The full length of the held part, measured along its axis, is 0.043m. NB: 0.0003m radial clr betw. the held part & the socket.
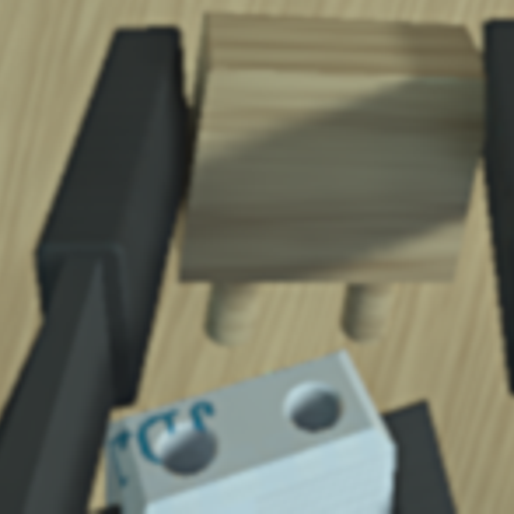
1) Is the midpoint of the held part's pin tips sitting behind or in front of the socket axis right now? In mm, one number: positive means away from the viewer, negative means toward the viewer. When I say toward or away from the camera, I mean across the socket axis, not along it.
-0.8
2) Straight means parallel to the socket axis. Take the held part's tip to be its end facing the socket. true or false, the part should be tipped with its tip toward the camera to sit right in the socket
false
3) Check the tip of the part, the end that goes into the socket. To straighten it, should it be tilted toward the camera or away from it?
Away from it
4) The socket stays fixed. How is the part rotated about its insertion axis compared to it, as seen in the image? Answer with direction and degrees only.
clockwise 13 degrees
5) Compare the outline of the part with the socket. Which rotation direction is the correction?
Counterclockwise
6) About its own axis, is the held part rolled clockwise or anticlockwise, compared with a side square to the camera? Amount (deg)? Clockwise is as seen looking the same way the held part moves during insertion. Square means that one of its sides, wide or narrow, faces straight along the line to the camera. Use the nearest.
anticlockwise, 14°
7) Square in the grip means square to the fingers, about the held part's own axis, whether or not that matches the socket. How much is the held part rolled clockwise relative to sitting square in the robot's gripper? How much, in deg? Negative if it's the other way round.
-11
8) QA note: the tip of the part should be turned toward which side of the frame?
Right
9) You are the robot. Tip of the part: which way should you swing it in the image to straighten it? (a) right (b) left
a
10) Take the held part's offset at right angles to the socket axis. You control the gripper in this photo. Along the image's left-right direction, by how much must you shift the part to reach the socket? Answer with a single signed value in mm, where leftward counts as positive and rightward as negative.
+5.4 mm
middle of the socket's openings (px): (252, 427)
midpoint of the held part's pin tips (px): (297, 329)
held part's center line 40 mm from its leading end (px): (344, 63)
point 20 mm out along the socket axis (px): (257, 307)
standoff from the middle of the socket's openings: 17.2 mm
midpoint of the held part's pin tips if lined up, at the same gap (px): (256, 324)
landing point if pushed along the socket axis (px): (291, 432)
